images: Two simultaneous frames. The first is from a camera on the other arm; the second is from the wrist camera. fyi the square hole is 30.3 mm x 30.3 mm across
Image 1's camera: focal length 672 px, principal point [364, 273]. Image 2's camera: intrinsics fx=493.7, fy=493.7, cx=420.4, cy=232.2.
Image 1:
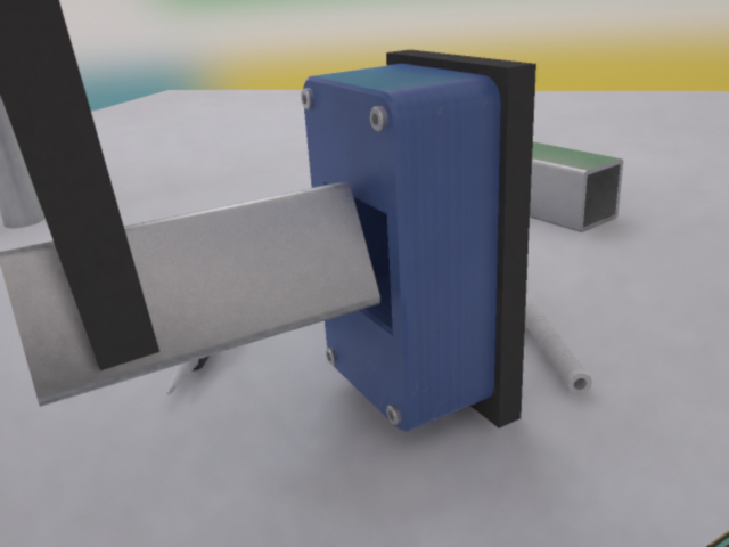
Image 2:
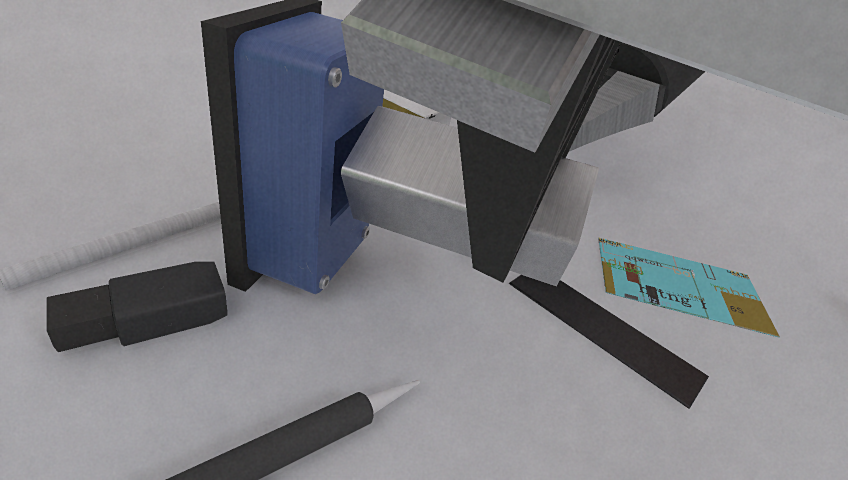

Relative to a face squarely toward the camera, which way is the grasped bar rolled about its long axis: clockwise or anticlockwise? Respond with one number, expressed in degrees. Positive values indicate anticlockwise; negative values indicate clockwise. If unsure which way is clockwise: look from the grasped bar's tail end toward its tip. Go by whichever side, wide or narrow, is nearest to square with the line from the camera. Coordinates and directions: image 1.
2

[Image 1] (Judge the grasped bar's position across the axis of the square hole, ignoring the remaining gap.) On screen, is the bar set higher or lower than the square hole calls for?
higher

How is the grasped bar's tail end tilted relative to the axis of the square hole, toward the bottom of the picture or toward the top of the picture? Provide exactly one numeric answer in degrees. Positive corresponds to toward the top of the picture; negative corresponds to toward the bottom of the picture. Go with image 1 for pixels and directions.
1

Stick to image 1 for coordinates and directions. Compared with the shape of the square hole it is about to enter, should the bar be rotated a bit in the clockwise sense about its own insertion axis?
Yes

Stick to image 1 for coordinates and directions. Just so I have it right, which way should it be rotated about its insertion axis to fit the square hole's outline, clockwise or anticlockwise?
Clockwise
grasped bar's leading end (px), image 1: [339, 250]
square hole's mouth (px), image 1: [357, 256]
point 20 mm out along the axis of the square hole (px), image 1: [285, 276]
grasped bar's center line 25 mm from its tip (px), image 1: [246, 274]
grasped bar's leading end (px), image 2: [366, 164]
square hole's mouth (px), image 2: [354, 166]
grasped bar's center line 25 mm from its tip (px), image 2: [433, 184]
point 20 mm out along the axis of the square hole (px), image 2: [406, 183]
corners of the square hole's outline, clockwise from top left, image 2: [336, 143], [376, 112], [368, 184], [331, 222]
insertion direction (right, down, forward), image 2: [-0.93, -0.32, 0.19]
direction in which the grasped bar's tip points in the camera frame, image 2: [-0.93, -0.31, 0.20]
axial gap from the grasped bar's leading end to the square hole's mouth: 4.5 mm
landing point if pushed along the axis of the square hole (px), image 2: [354, 160]
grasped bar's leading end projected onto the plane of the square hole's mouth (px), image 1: [355, 246]
